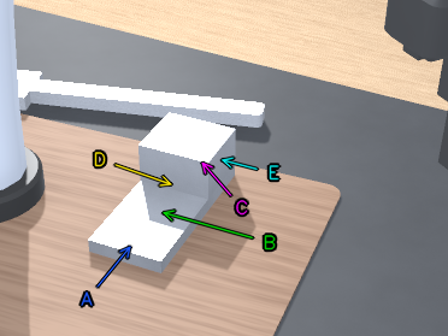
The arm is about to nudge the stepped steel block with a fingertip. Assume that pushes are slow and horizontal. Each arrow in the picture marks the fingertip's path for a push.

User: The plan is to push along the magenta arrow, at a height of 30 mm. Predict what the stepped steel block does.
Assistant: It slides, and turns counterclockwise by about 20° (seen from above).
